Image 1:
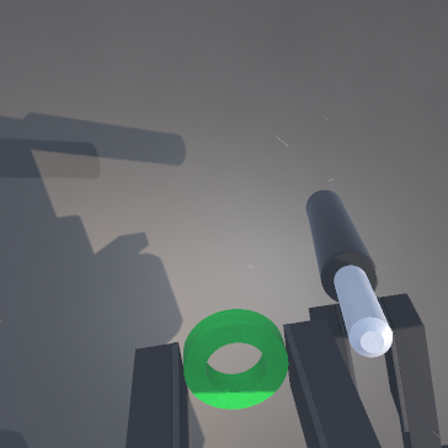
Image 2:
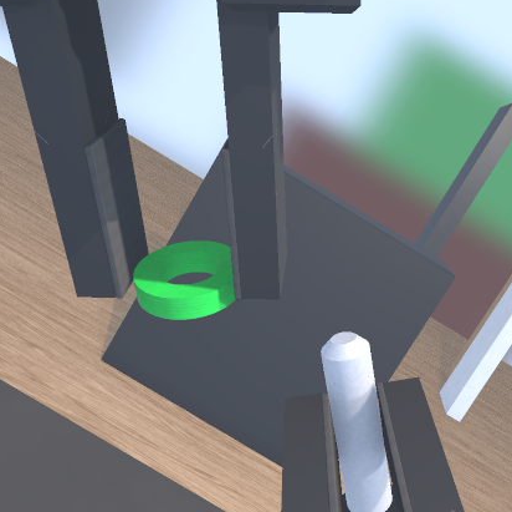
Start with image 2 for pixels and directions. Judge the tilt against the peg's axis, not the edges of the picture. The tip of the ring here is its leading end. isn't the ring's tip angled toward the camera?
no

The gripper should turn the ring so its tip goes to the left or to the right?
So the tip goes to the right.

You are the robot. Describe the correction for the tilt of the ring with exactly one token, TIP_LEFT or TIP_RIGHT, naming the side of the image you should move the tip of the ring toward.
TIP_RIGHT

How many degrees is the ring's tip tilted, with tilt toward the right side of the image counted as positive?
-6°

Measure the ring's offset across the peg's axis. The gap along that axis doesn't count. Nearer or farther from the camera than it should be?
farther

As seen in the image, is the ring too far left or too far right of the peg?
Too far left

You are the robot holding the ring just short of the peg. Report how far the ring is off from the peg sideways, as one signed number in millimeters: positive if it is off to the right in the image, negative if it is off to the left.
-22.7 mm
